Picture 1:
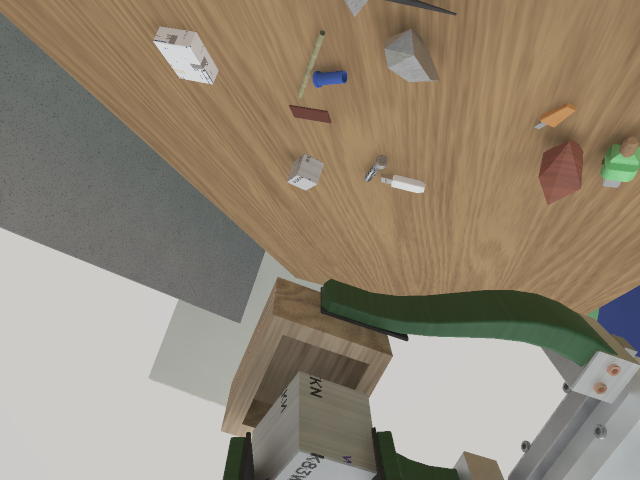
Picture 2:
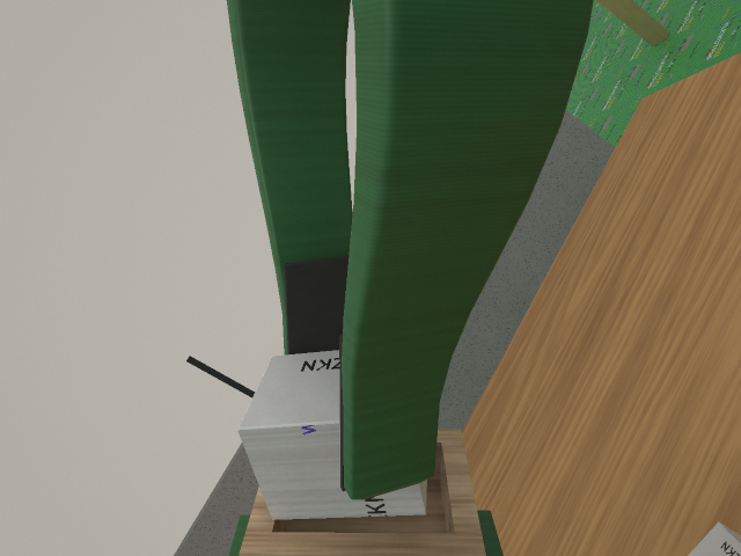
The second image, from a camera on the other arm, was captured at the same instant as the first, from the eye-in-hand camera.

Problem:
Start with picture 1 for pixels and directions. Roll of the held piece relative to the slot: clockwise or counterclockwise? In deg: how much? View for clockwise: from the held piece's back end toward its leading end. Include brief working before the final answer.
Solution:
Across its leading end, its midline runs from (276, 401) to (340, 422)
Matched to the slot, that would run from (274, 404) to (341, 420)
So it's rolled about 6° clockwise
Answer: 6° clockwise

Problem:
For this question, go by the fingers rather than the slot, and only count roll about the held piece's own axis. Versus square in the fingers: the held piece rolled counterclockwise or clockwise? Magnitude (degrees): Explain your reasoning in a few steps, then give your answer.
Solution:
Across its leading end, its midline runs from (276, 401) to (340, 422)
Square in the fingers, that would run from (272, 413) to (345, 411)
So it's rolled about 30° clockwise
Answer: 30° clockwise

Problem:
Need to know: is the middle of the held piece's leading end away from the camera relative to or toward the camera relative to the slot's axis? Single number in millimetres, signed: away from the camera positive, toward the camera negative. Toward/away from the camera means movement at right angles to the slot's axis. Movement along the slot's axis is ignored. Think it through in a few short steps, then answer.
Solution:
Picture 1: leading end at (308, 412), slot at (303, 395)
Picture 2: leading end at (355, 473), slot at (365, 482)
Let g be the gap along the axis, d the offset away from picture 1's camera, and s the offset to the right in picture 1
s ≈ 1.7 mm
In picture 1 it looks 5.3 mm out along the axis: 0.65 g + 0.76 d - 0.01 s = 5.3
In picture 2 it looks 2.0 mm out along the axis: 0.75 g - 0.21 d - 0.63 s = 2.0
Solving: g = 4.9 mm, d = 2.8 mm
Answer: +2.8

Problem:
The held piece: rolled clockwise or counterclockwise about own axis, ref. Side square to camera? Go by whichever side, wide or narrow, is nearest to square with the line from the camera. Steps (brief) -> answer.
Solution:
Across its leading end, its midline runs from (276, 401) to (340, 422)
Square to the camera, that would run from (272, 413) to (345, 411)
So it's rolled about 29° clockwise
Answer: Clockwise

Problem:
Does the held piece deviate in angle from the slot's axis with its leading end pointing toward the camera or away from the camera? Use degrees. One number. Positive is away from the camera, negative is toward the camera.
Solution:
-11
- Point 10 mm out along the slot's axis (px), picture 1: (303, 417)
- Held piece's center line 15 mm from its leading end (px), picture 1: (309, 455)
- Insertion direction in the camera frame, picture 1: [-0.02, -0.39, 0.92]
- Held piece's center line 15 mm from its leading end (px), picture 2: (341, 423)
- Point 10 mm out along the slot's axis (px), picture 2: (364, 448)
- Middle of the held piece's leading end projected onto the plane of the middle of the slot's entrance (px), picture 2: (356, 490)
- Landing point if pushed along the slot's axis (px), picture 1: (308, 401)
